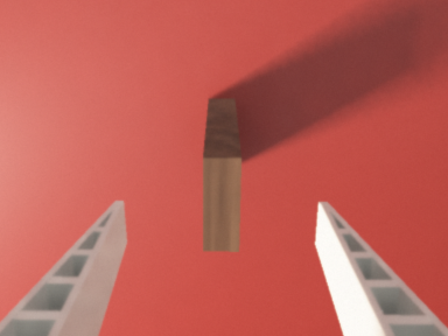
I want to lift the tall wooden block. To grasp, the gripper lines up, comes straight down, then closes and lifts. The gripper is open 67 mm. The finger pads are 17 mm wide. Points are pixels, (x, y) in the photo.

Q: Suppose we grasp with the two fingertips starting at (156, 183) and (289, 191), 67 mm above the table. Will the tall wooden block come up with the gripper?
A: Yes
